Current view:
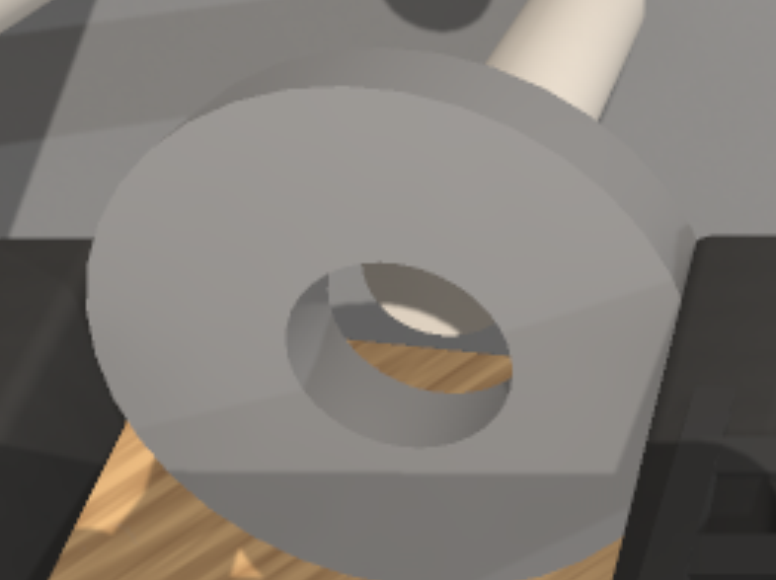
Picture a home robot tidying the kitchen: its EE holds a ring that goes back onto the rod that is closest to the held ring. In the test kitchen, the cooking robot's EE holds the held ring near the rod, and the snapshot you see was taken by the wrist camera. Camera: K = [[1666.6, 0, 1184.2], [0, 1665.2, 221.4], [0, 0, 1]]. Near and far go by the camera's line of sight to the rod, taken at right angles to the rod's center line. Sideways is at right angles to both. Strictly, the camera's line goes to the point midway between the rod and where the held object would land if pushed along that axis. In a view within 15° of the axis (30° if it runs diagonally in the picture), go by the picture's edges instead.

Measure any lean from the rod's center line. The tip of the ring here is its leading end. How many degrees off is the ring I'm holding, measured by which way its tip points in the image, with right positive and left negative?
4°
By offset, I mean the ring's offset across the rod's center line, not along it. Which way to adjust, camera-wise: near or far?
Near.
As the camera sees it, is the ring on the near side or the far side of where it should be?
the far side
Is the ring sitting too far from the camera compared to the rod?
Yes
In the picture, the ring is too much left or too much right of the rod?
Too much right
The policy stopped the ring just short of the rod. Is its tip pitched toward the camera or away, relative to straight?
Its tip is pitched toward the camera.
